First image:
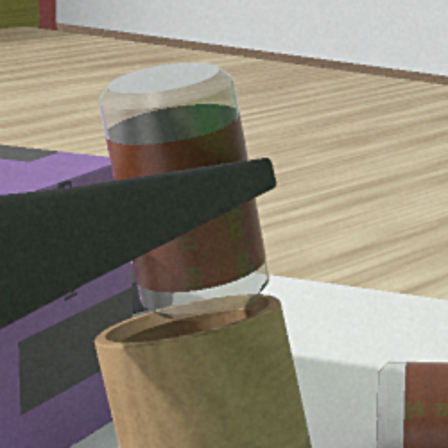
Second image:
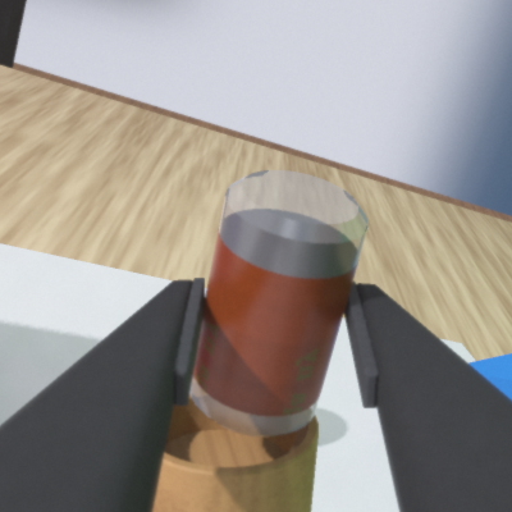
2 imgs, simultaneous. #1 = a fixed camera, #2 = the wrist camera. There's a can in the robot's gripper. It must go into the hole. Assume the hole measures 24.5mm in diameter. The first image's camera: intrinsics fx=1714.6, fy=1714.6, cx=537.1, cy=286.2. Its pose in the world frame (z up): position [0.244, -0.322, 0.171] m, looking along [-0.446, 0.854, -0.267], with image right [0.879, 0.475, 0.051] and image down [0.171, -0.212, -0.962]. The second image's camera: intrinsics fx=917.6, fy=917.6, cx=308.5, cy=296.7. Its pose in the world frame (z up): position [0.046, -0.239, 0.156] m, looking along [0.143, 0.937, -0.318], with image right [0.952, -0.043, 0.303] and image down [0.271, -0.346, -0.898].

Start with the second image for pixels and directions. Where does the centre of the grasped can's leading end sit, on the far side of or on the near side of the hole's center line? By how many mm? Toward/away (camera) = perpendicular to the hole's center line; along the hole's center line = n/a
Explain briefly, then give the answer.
The second image: leading end at (251, 402), hole at (225, 419)
The first image: leading end at (207, 299), hole at (188, 318)
Let g be the gap along the axis, d the offset away from the second image's camera, and s the offset to the right in the second image
s ≈ 4.2 mm
In the second image it looks 3.1 mm out along the axis: 0.86 g + 0.51 d - 0.01 s = 3.1
In the first image it looks 3.9 mm across the axis (right is positive): 0.67 d + 0.74 s = 3.9
Solving: g = 3.0 mm, d = 1.2 mm
Answer: far side, 1.2 mm
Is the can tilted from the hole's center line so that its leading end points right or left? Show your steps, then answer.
Leading end at (251, 402)
30 mm back along its center line: (287, 249)
If it were straight, that would be at (261, 236)
The difference has a component of 26.3 px right
At about 6.4 px/mm, that's 26.3 / 6.4 = 4.1 mm
Its rear end leans asin(4.1 / 30) = 8° that way, so its leading end points left
Answer: left
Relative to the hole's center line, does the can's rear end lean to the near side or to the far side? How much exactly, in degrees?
near side, 7°
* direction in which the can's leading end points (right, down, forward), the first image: [0.11, 0.92, 0.37]
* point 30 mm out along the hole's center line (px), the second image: (233, 255)
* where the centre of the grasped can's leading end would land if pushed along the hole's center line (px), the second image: (250, 417)
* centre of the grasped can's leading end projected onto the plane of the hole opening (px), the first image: (211, 315)
